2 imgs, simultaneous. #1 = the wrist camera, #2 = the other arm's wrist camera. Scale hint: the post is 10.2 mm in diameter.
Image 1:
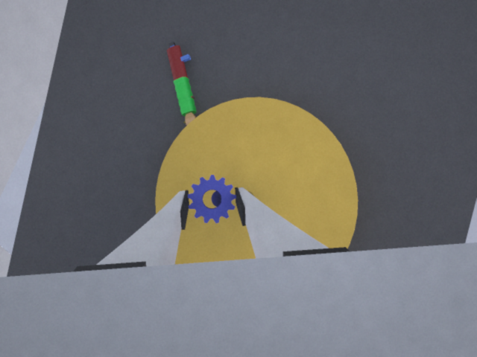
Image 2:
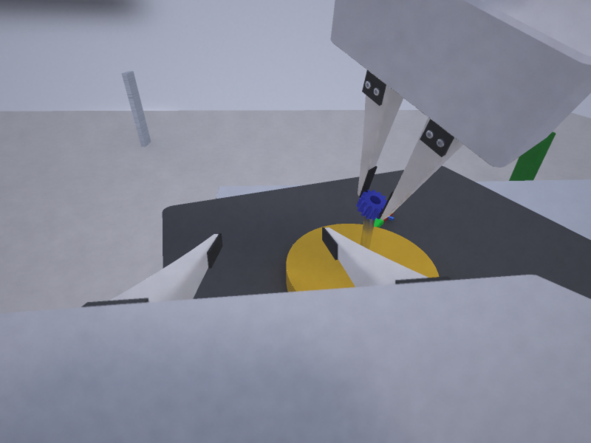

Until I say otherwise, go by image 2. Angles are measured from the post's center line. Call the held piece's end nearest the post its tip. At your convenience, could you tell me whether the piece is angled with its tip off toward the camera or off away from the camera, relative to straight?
Away
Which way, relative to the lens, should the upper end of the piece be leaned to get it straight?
Away from the lens
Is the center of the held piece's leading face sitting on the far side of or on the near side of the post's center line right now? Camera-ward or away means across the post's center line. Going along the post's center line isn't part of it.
Far side
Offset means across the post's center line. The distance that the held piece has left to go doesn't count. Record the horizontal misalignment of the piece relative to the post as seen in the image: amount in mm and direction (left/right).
2 mm left
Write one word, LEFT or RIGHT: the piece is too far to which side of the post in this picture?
LEFT
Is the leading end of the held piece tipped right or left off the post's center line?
Left
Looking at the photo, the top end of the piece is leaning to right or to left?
right
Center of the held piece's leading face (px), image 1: [212, 199]
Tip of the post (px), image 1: [219, 198]
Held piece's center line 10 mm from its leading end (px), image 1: [212, 199]
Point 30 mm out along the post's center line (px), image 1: [198, 199]
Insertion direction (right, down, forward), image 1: [0.31, 0.05, 0.95]
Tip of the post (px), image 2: [370, 215]
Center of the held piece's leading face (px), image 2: [369, 209]
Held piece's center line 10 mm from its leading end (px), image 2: [373, 202]
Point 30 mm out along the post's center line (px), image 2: [375, 187]
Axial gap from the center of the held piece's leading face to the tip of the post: 6 mm
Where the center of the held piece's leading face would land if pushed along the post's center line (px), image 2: [368, 215]
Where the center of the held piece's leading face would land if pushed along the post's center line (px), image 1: [215, 198]
